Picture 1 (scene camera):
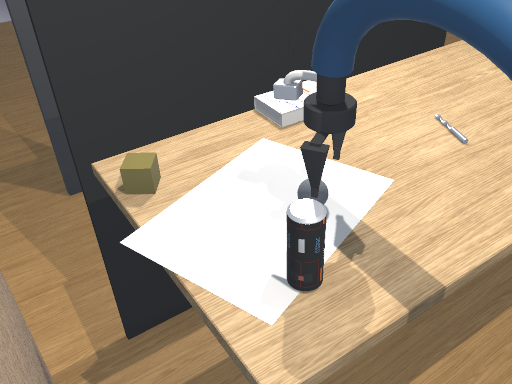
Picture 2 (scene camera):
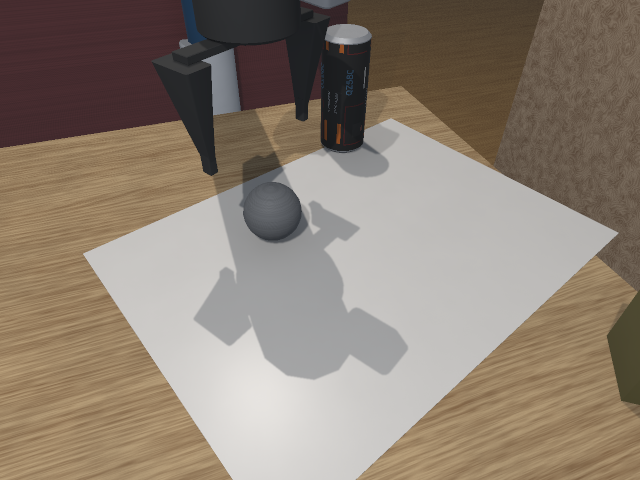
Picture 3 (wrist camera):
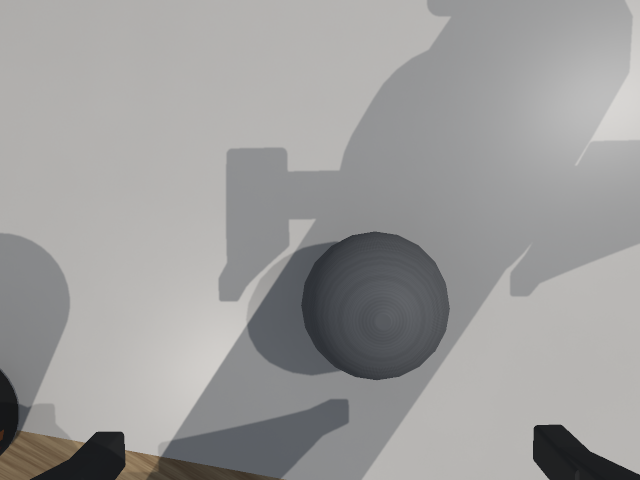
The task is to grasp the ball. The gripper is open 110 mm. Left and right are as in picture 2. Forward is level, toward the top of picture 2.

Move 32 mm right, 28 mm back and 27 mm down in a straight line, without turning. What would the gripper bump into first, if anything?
Nothing
